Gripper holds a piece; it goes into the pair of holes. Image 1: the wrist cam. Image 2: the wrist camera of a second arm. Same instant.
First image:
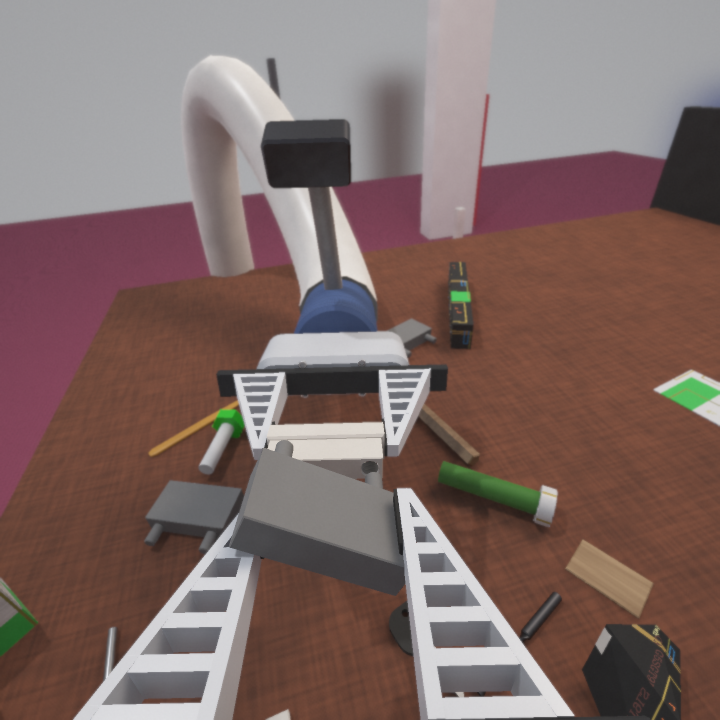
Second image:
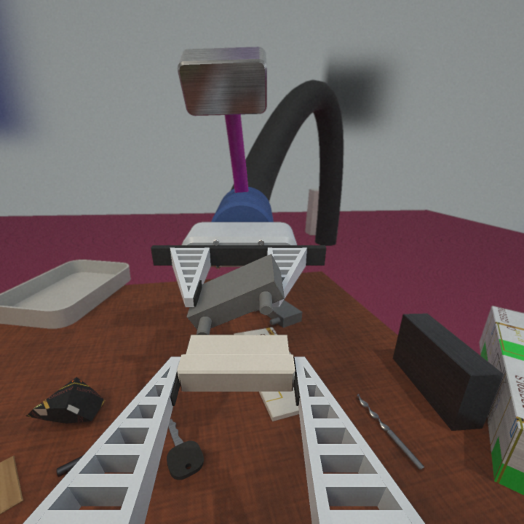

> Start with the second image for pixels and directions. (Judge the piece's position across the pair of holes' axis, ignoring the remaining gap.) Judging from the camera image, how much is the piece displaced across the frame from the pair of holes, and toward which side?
3.8 mm toward the left
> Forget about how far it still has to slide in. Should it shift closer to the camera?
No
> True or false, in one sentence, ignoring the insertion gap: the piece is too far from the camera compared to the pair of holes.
False, it is not too far from the camera.
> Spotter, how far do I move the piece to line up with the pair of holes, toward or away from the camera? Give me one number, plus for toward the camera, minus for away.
-7.5 mm
